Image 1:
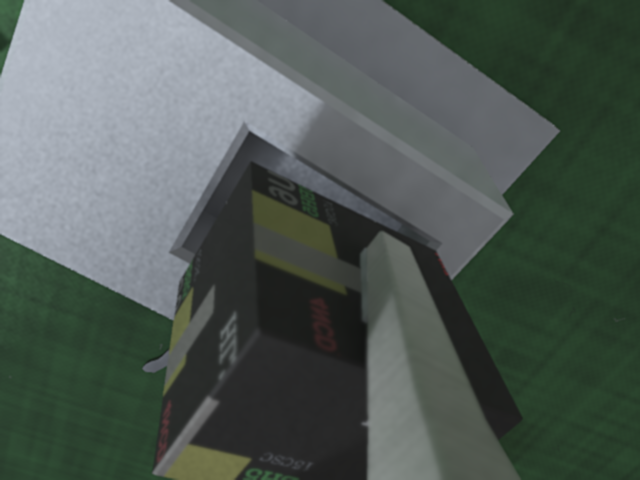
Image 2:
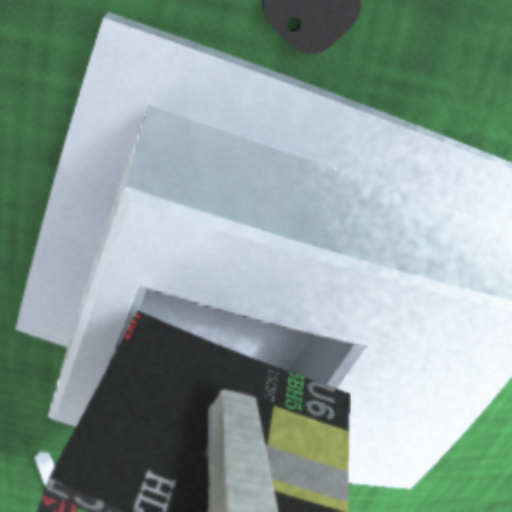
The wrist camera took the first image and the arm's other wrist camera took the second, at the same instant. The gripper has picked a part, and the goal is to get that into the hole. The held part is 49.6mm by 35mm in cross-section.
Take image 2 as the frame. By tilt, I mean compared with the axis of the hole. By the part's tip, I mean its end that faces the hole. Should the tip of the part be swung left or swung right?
It should be swung left.
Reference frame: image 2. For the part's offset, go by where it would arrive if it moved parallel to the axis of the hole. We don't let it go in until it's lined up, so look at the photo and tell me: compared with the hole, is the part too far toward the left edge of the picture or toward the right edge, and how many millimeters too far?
Toward the left edge, 2.2 mm
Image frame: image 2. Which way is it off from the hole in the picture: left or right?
Left
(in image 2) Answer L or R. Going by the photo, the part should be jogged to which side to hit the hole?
R
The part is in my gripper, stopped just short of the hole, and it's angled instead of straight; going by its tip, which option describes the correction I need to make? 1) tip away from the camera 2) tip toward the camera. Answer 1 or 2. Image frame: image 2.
2
